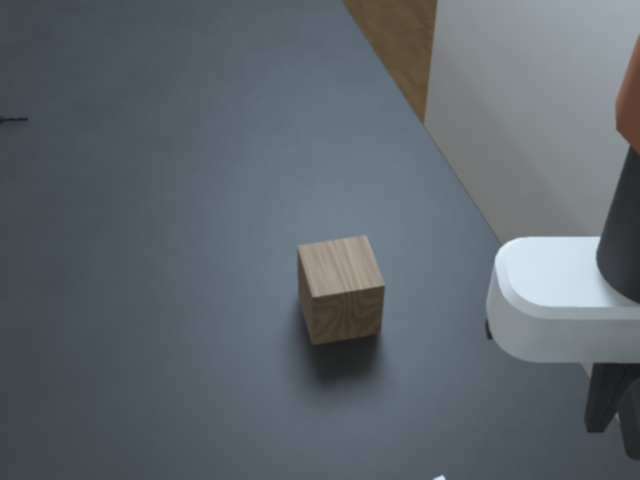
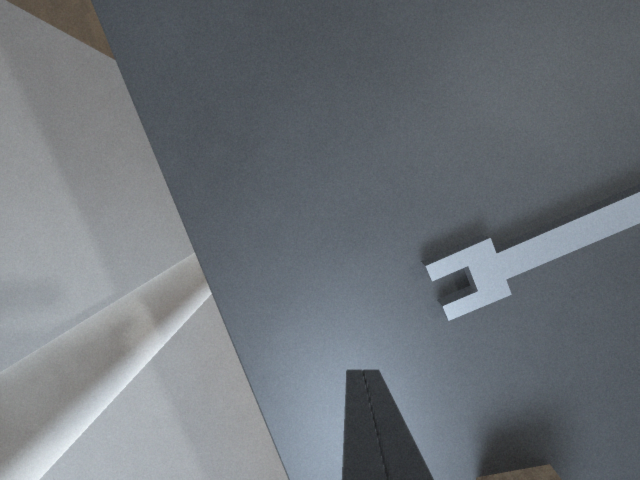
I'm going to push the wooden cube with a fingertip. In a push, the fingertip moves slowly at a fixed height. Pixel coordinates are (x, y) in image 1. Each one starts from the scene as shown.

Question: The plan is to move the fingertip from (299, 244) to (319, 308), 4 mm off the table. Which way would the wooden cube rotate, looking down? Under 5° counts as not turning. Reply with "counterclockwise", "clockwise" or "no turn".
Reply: counterclockwise

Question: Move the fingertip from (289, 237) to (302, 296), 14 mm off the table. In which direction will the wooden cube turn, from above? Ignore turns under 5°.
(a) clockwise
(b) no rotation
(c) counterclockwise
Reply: c

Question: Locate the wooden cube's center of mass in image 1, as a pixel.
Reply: (339, 289)
